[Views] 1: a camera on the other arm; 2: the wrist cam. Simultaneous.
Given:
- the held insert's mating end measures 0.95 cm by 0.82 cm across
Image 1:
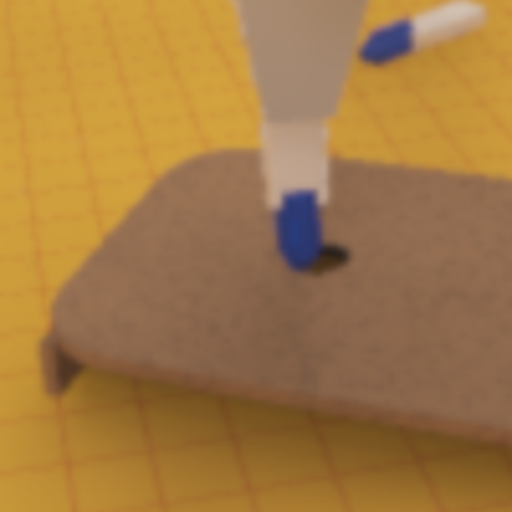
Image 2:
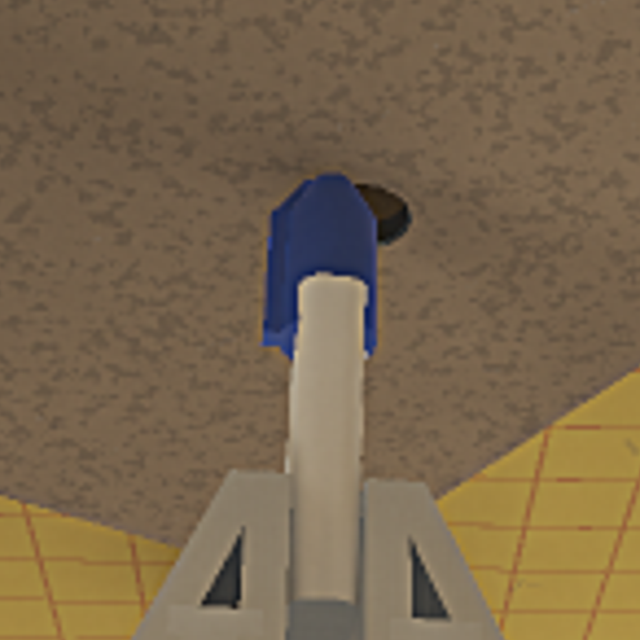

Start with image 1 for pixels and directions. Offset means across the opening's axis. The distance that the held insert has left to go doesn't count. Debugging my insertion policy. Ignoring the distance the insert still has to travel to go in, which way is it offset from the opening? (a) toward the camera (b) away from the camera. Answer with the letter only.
a

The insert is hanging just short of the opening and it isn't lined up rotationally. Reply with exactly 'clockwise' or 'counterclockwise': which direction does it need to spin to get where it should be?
clockwise

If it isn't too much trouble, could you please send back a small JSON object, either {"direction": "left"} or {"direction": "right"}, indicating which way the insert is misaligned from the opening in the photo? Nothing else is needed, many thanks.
{"direction": "left"}

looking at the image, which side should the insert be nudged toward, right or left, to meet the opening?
right

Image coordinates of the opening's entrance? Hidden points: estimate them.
[323, 256]

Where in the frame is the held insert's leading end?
[299, 266]

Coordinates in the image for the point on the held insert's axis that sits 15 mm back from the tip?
[296, 192]

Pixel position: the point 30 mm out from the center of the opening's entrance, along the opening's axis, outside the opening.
[318, 106]

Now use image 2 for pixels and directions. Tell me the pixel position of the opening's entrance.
[357, 218]

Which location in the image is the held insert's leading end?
[332, 185]

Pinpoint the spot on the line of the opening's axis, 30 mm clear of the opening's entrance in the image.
[350, 511]

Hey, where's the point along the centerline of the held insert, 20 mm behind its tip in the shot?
[326, 374]

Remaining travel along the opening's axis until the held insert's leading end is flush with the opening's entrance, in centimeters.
0.01 cm

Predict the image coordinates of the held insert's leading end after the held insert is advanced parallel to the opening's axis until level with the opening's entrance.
[332, 183]

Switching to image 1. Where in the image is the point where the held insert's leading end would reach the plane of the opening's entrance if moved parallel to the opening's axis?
[299, 267]

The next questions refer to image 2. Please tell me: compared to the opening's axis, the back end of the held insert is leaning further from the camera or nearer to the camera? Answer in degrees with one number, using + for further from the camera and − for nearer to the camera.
0
